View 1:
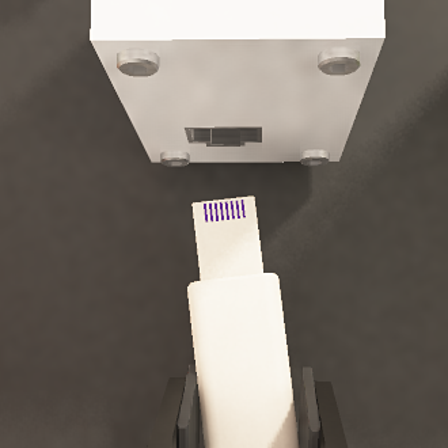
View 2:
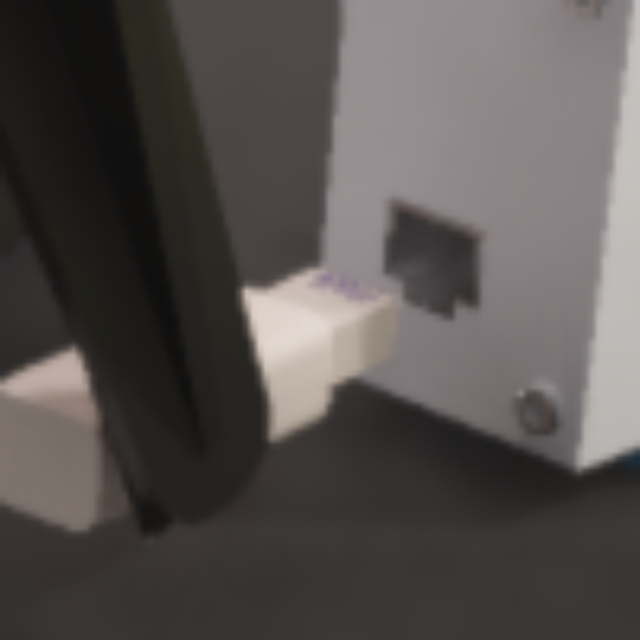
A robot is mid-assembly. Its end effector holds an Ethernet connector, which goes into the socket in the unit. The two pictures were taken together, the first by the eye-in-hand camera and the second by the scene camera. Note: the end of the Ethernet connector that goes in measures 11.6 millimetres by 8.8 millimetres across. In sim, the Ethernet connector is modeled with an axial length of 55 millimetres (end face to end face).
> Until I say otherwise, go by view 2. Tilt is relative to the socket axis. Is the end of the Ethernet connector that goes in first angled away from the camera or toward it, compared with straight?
away
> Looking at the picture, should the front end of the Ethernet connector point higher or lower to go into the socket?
lower
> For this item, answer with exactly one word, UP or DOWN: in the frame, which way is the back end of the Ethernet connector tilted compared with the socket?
DOWN
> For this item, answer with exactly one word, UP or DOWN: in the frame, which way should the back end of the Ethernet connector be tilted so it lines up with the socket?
UP
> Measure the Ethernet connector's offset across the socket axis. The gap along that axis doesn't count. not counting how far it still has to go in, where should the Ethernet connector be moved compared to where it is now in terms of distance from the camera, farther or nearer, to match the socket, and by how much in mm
nearer, 2 mm
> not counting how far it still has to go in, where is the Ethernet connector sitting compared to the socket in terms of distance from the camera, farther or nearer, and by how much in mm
farther, 2 mm
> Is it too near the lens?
No
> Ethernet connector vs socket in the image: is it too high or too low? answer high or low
low
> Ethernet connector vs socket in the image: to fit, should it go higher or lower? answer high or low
high
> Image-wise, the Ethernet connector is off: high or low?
Low
